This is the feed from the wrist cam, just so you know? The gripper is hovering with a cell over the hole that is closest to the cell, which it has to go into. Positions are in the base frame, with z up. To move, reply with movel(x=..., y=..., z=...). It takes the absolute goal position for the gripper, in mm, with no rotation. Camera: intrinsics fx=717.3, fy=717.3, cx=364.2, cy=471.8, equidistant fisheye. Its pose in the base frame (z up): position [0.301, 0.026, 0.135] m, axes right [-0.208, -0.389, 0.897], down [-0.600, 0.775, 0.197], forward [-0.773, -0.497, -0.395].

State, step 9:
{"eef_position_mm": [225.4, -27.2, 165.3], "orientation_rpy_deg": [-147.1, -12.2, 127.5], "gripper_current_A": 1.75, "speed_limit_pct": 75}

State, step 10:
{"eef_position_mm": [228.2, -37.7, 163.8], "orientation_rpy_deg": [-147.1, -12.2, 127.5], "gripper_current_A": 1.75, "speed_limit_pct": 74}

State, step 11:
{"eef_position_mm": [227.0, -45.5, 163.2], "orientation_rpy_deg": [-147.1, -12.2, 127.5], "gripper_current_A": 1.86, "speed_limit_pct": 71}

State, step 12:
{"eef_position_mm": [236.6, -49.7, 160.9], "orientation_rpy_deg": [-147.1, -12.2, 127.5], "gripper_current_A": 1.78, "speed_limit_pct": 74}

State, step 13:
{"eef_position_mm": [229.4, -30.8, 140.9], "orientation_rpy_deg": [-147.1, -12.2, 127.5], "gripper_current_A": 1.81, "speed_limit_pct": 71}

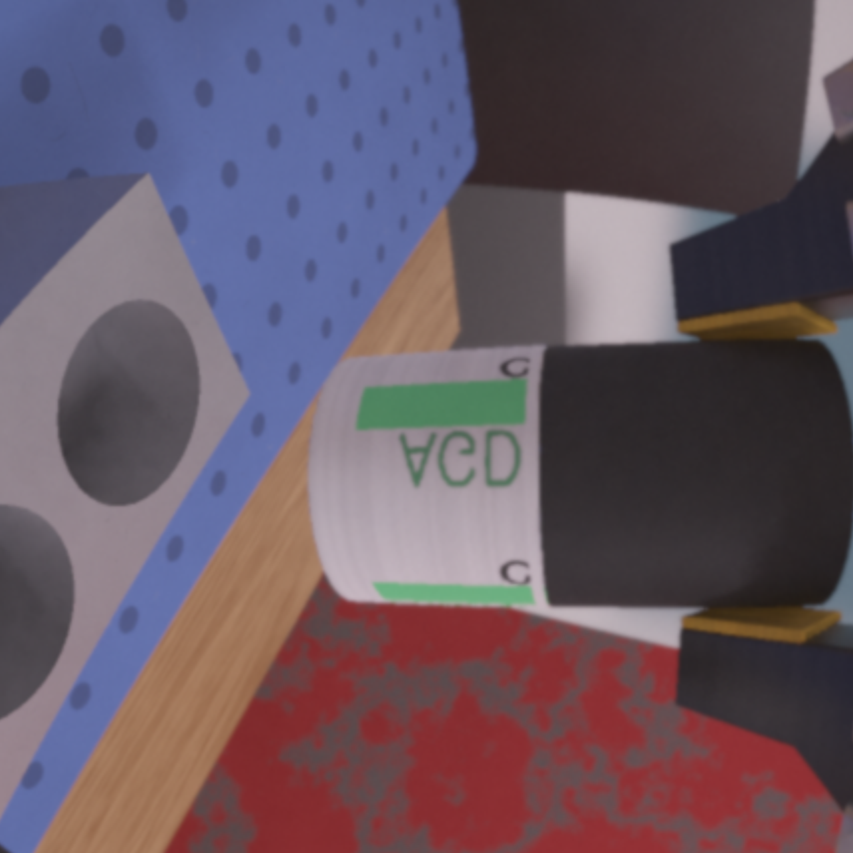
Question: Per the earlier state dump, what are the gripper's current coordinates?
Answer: [229.4, -30.8, 140.9]
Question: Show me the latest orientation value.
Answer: [-147.1, -12.2, 127.5]
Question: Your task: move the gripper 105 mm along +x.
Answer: movel(x=334.4, y=-30.8, z=140.9)
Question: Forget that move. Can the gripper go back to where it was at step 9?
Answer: movel(x=225.4, y=-27.2, z=165.3)
